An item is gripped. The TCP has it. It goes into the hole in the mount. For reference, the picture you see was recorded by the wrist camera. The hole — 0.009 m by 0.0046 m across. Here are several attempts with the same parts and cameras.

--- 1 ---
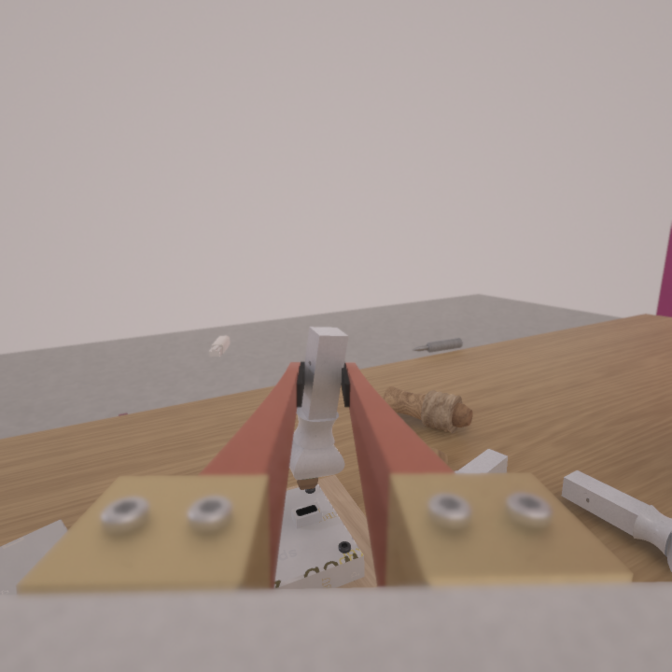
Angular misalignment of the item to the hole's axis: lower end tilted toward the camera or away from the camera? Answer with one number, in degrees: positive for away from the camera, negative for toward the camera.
2
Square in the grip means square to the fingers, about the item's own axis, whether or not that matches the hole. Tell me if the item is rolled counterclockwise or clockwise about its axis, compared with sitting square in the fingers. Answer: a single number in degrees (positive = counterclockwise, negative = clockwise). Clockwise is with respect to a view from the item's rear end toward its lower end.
21
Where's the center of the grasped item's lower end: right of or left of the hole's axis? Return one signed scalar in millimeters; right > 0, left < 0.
1
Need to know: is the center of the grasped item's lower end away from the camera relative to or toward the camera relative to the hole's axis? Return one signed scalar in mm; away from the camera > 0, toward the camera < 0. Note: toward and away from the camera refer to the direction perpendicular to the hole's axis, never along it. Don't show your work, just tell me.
-6
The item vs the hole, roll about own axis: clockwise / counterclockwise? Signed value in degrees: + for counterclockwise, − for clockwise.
0
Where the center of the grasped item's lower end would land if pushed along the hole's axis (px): x=308, y=520
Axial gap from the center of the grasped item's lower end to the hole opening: 16 mm

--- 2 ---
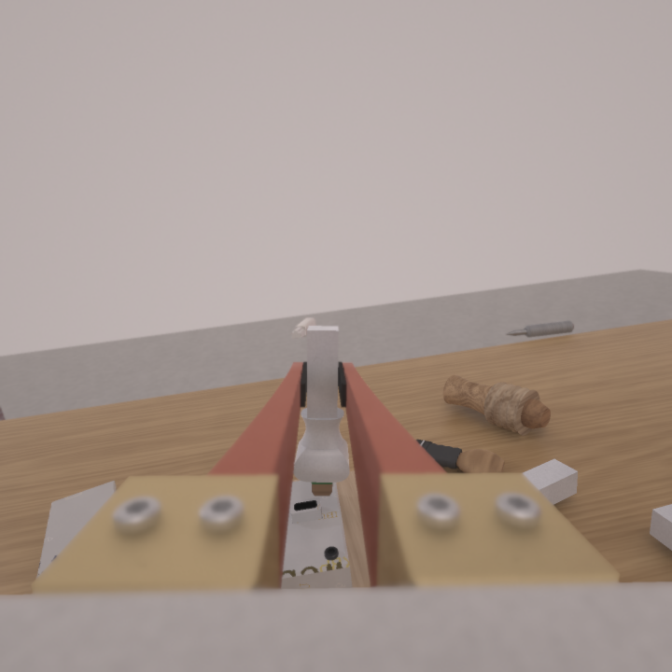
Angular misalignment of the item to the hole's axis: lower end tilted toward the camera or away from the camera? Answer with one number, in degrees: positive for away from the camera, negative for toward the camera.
-5
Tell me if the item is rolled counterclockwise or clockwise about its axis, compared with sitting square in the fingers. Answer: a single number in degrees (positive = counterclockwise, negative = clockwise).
-2
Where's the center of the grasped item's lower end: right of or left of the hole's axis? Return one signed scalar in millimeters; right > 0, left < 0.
7
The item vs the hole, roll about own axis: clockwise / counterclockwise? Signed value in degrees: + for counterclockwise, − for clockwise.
-5
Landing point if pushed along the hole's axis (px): x=323, y=503
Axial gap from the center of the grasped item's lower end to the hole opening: 4 mm

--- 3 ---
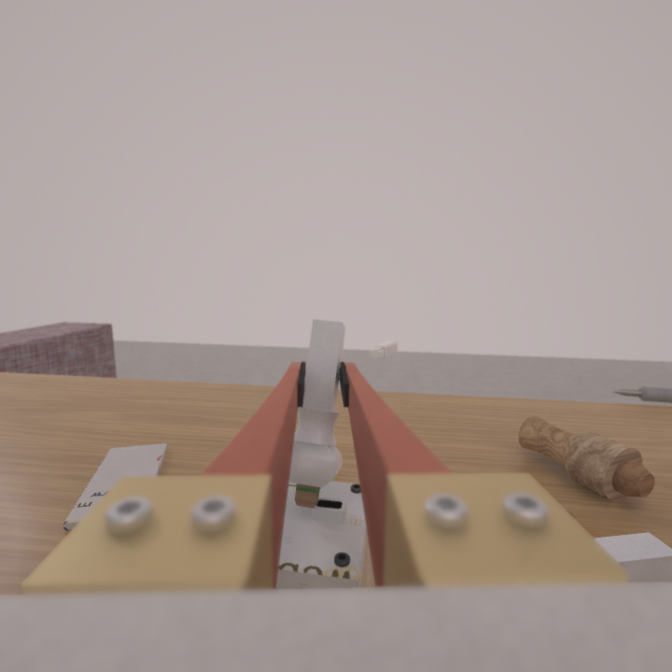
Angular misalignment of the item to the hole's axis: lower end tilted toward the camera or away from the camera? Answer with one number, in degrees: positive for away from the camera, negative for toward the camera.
-19
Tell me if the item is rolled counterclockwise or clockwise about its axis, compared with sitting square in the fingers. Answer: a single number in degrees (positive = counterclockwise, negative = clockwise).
-9
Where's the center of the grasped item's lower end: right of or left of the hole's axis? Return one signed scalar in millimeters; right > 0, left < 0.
-8
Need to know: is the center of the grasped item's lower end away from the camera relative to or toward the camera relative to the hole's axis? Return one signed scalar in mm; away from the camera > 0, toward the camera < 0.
-3
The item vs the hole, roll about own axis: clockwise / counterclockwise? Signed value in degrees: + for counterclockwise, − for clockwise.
1
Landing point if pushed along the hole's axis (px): x=305, y=509
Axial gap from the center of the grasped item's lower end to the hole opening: 1 mm
